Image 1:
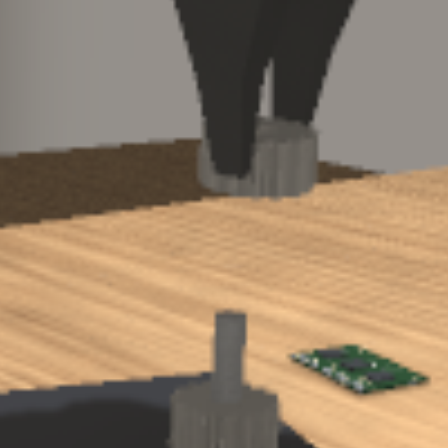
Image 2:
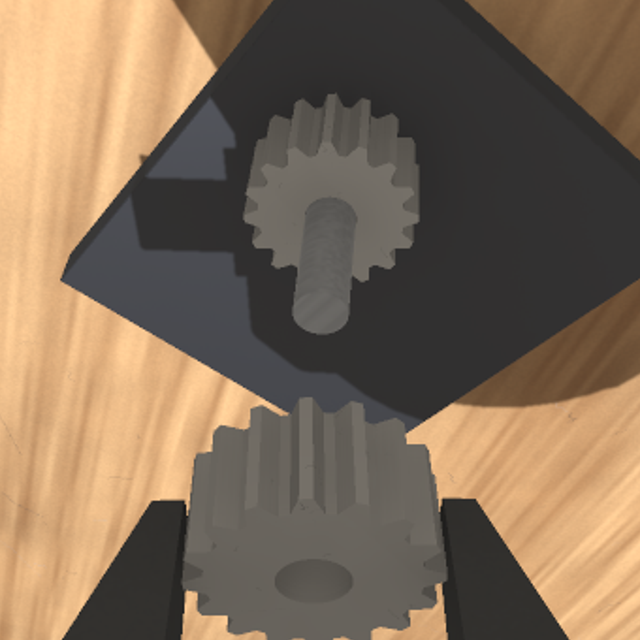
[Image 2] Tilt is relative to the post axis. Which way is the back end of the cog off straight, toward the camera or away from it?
Toward the camera, by 3°.

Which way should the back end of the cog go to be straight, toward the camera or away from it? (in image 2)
Away from the camera, by 3°.

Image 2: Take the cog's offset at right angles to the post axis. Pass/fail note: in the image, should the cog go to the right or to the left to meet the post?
To the left

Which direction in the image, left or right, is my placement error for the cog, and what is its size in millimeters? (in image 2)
Right, 1.4 mm

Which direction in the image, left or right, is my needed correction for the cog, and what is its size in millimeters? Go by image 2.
Left, 1.4 mm

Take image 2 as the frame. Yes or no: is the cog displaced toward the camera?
Yes

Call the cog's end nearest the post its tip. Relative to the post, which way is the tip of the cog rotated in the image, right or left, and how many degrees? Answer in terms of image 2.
Left, 4 degrees
